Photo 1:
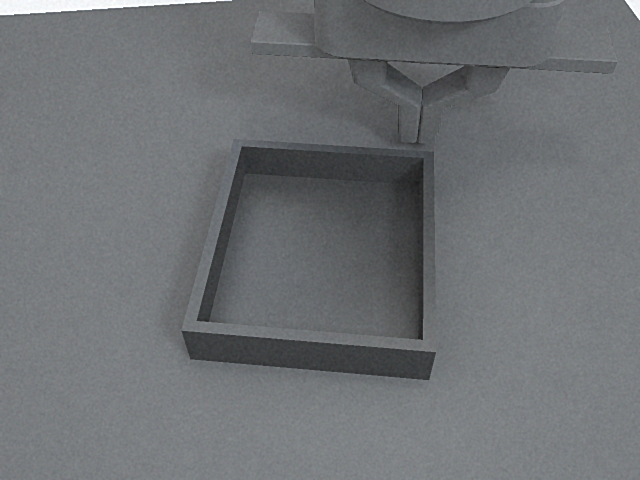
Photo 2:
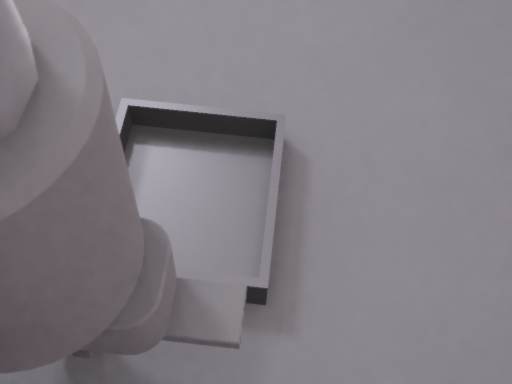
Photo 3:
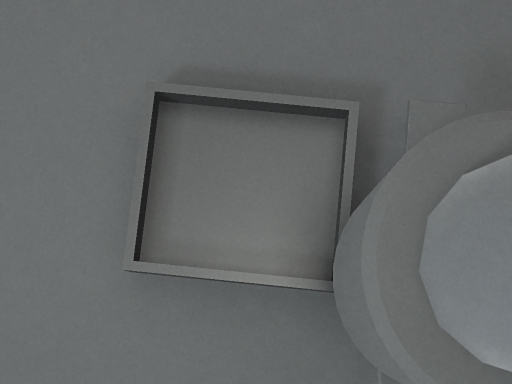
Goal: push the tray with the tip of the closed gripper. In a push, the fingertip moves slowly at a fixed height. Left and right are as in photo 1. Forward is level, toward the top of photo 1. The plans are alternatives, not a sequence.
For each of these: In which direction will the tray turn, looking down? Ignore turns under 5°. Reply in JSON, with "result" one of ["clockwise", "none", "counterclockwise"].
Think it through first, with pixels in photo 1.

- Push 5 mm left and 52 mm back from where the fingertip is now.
Center of mass: [321, 253]
Path: [417, 131] to [415, 222]
Looking along the push, its line passes 35 mm left of the center of mass.
Pushing on the left turns it clockwise.
Answer: {"result": "clockwise"}

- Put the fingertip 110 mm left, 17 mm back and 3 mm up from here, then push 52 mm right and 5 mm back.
Center of mass: [321, 253]
Path: [155, 154] to [281, 162]
Looking along the push, its line passes 43 mm left of the center of mass.
Pushing on the left turns it clockwise.
Answer: {"result": "clockwise"}

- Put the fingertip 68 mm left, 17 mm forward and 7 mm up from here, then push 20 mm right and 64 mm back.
Center of mass: [321, 253]
Path: [261, 94] to [304, 201]
The line of the push goes through the center of mass.
That leaves almost no lever to turn it.
Answer: {"result": "none"}

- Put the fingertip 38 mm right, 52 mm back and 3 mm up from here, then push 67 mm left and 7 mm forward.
Center of mass: [321, 253]
Path: [529, 216] to [353, 204]
Looking along the push, its line passes 23 mm right of the center of mass.
Pushing on the right turns it counterclockwise.
Answer: {"result": "counterclockwise"}

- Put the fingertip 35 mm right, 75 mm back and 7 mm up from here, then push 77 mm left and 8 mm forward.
Center of mass: [321, 253]
Path: [538, 257] to [322, 241]
The line of the push goes through the center of mass.
That leaves almost no lever to turn it.
Answer: {"result": "none"}
